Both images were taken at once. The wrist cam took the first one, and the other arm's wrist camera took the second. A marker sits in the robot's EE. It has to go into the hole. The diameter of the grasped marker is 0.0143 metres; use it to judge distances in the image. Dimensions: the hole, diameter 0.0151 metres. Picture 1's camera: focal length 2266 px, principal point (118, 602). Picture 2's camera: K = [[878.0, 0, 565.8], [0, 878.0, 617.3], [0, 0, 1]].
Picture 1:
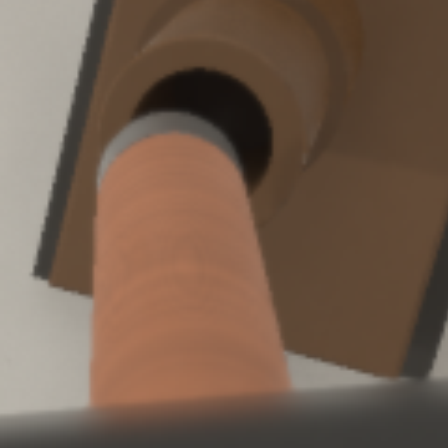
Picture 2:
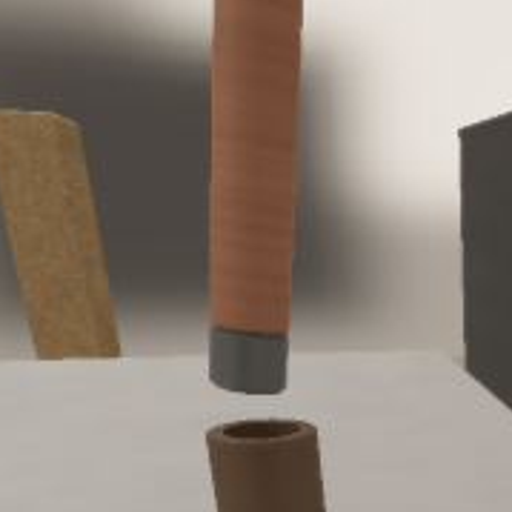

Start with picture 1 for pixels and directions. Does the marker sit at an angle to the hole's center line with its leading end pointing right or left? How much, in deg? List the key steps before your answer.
Leading end at (169, 182)
50 mm back along its center line: (182, 318)
If it were straight, that would be at (87, 304)
The difference has a component of 94.2 px right
At about 12.49 px/mm, that's 94.2 / 12.49 = 7.5 mm
Its back end leans asin(7.5 / 50) = 9° that way, so its leading end points left
Answer: 9 deg left
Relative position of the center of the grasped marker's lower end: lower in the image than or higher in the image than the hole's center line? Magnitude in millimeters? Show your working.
Leading end at (169, 182), hole at (199, 142)
Gap along the axis ≈ 8.9 mm
Pushed straight in, it lands at (180, 165)
Its miss has a component of 23.7 px down in the image
Scale that way ≈ 9.74 px/mm
Offset = 23.7 / 9.74 = 2.4 mm
Answer: 2.4 mm lower
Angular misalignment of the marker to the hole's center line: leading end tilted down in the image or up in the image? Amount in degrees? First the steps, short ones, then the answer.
Leading end at (169, 182)
50 mm back along its center line: (182, 318)
If it were straight, that would be at (87, 304)
The difference has a component of 12.0 px down in the image
At about 12.32 px/mm, that's 12.0 / 12.32 = 1.0 mm
Its back end leans asin(1.0 / 50) = 1° that way, so its leading end points up in the image
Answer: 1 deg up
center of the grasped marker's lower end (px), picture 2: (248, 388)
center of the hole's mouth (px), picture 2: (262, 429)
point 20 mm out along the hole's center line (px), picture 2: (248, 326)
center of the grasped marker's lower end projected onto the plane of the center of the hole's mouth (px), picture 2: (254, 433)
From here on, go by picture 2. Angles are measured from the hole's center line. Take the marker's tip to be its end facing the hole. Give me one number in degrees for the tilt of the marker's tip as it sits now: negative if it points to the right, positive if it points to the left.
+9°
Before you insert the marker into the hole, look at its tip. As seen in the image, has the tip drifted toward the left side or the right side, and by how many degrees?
The left side, 9 degrees
